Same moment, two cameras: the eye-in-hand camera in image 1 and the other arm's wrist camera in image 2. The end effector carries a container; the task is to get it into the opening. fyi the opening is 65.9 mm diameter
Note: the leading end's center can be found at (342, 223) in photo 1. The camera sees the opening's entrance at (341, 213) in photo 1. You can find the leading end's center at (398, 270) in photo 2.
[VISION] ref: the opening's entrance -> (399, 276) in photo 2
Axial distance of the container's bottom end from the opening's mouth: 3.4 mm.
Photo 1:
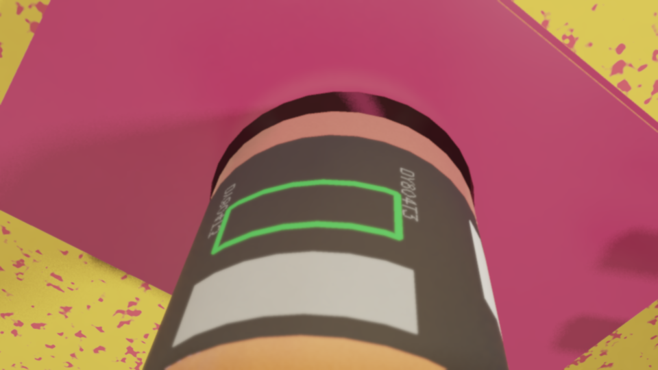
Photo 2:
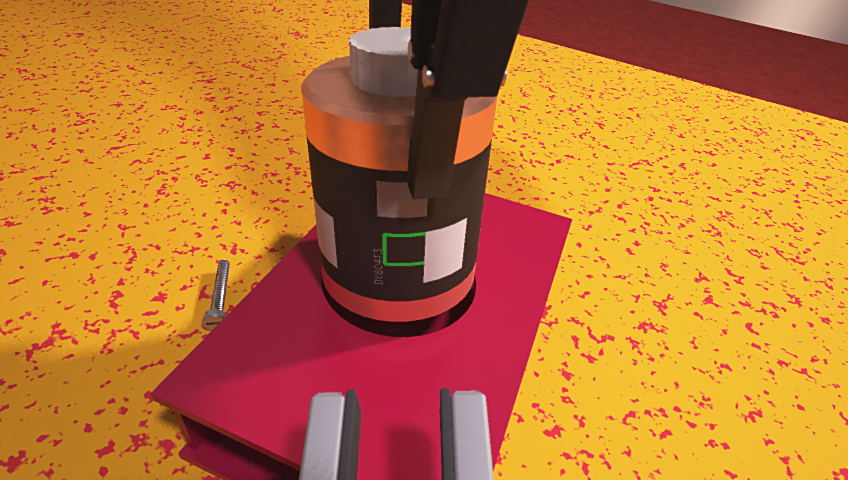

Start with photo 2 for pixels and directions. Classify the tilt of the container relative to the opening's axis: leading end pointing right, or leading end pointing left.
right
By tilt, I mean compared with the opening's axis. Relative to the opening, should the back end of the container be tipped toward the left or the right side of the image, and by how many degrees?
Toward the right side, 3 degrees
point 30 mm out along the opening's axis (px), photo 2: (404, 220)
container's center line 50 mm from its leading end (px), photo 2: (399, 164)
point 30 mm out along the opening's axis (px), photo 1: (344, 295)
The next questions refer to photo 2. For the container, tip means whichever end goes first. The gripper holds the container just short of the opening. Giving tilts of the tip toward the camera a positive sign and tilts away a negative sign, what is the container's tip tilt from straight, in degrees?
+3°
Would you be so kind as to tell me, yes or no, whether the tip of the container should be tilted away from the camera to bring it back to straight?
Yes
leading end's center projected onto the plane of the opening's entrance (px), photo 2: (398, 276)
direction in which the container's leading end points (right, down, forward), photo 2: [-0.04, 0.79, 0.61]
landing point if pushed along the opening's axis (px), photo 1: (341, 215)
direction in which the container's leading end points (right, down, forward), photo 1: [0.07, -0.56, 0.83]
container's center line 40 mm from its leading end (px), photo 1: (330, 351)
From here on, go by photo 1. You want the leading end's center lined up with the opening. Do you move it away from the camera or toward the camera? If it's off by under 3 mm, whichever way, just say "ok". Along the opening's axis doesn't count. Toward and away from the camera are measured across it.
ok
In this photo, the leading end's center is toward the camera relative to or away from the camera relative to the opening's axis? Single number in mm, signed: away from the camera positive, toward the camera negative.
0.6
